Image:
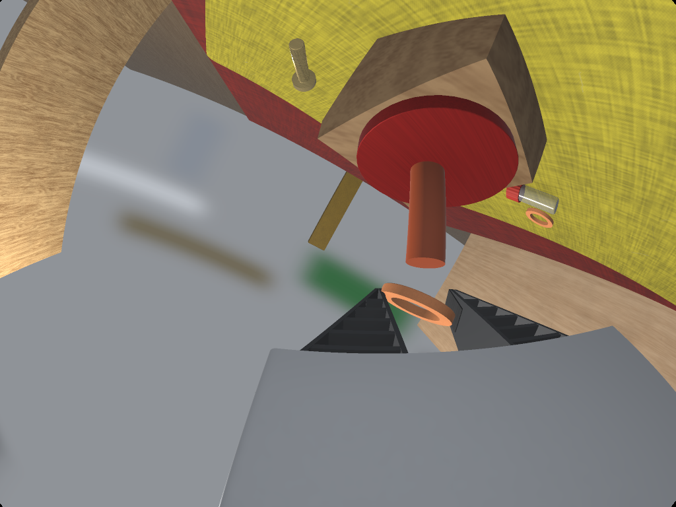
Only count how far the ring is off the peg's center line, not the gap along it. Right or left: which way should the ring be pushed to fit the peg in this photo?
It should be pushed to the right.
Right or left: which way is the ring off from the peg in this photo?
It's off to the left.
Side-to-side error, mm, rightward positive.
-1 mm
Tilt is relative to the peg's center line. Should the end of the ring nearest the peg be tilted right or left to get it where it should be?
left
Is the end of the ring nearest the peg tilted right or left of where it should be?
right
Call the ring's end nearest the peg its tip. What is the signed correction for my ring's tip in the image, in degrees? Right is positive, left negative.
-18°
